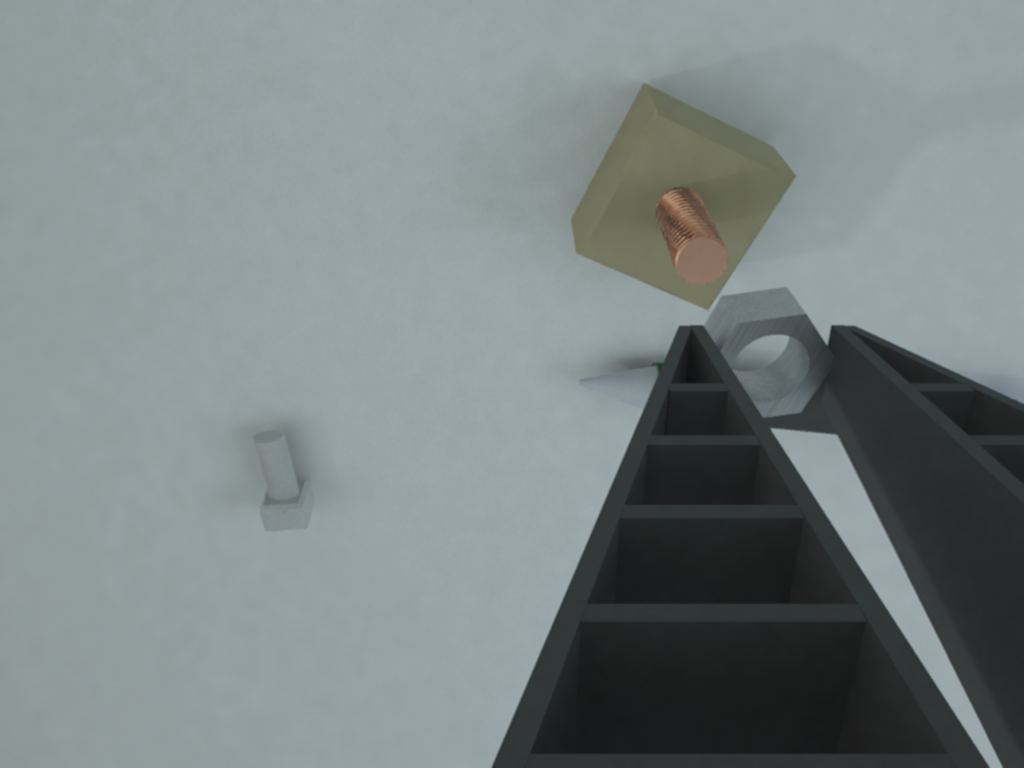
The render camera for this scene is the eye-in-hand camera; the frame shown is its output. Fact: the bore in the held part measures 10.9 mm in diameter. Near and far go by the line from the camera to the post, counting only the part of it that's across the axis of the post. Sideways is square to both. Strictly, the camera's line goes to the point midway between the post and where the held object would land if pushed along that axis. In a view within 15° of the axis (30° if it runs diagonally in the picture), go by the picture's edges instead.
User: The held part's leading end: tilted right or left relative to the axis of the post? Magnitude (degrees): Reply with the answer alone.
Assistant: 3° left

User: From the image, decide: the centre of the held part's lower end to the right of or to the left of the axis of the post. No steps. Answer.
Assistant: right

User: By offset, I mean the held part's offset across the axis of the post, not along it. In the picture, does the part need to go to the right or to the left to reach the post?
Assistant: It needs to go to the left.

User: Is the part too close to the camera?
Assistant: Yes.

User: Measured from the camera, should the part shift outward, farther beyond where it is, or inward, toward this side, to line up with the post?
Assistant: Outward

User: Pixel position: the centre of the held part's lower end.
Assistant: (752, 339)

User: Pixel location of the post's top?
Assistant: (701, 261)

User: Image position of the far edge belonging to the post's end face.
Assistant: (711, 282)

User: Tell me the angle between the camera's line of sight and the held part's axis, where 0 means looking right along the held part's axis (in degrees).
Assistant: 34

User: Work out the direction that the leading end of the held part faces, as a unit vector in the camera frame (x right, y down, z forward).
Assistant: [-0.06, -0.53, 0.85]

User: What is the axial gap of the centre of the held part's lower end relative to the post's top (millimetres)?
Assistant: 35.6

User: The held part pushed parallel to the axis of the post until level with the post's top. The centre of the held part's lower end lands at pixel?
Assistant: (706, 240)

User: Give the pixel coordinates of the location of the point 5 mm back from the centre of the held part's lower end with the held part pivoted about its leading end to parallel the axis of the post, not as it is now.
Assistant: (760, 357)
